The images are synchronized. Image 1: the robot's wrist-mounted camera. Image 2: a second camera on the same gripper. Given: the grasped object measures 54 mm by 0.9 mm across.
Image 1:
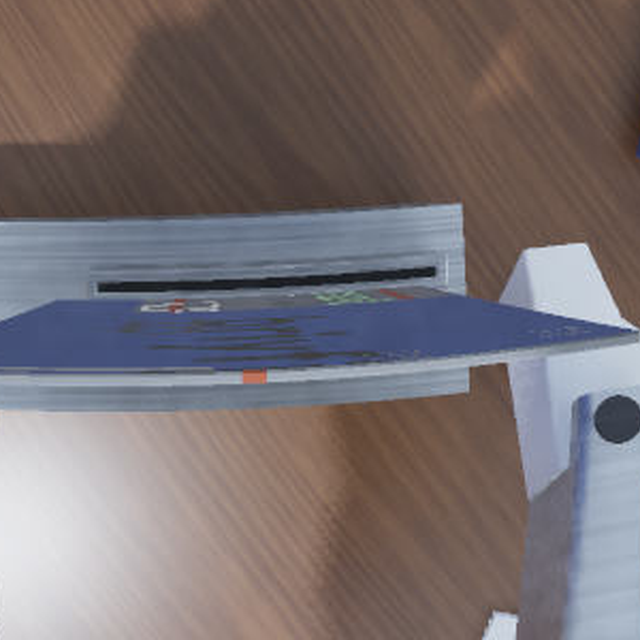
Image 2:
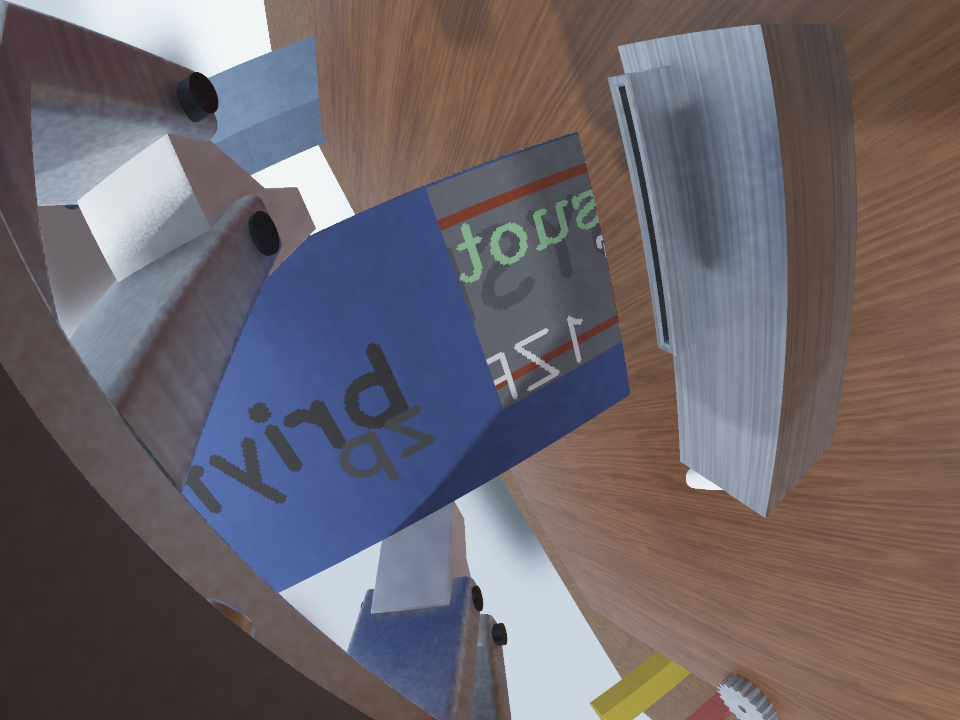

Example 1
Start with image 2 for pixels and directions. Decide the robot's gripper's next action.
Swing the grasped object's tail end 2° nearer to the camera, pivoting on its leading end. Shift the grasped object 4.9 mm toward the top of the picture and 1.3 mm nearer to the camera. Then slide it straight in.
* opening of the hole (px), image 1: (268, 283)
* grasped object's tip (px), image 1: (238, 299)
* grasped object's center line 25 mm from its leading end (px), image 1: (242, 312)
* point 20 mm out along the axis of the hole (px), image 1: (274, 295)
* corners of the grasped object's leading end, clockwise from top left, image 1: (66, 300), (410, 286), (410, 292), (66, 305)
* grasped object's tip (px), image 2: (609, 277)
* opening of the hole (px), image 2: (648, 227)
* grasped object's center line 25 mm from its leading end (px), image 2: (493, 337)
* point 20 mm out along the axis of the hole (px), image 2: (570, 266)
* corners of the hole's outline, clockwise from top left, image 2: (616, 90), (623, 89), (667, 344), (662, 341)
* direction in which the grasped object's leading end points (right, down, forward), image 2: [0.86, -0.45, 0.24]
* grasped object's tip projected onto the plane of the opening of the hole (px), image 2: (656, 251)
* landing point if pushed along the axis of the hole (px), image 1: (237, 291)
